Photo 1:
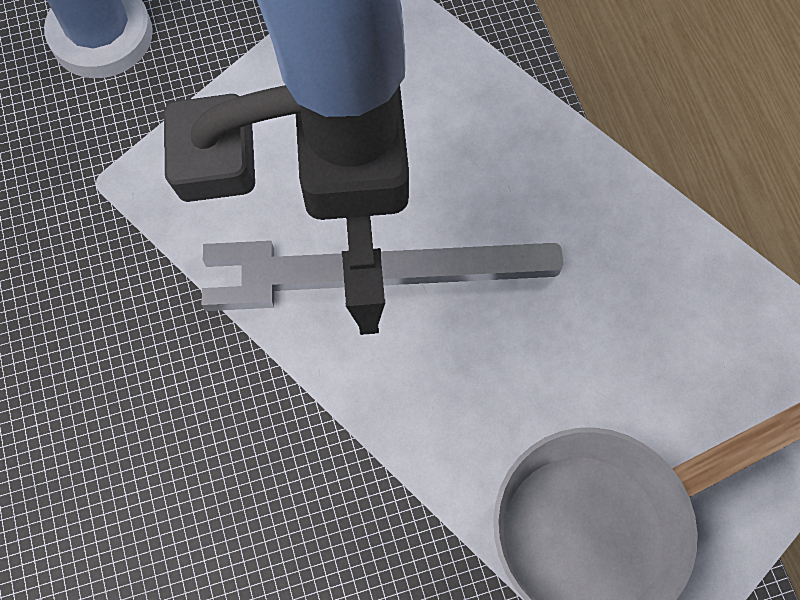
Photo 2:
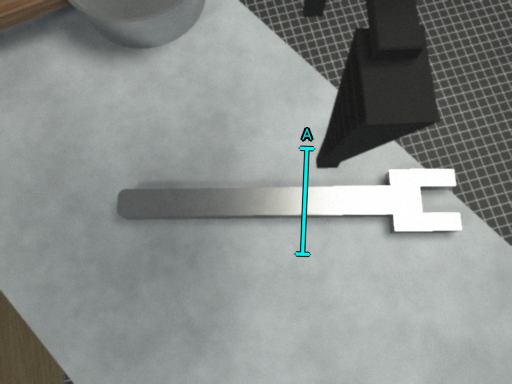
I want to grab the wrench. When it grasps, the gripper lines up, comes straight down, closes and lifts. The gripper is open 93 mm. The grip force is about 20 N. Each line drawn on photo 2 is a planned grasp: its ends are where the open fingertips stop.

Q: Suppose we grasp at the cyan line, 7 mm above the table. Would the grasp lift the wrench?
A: Yes
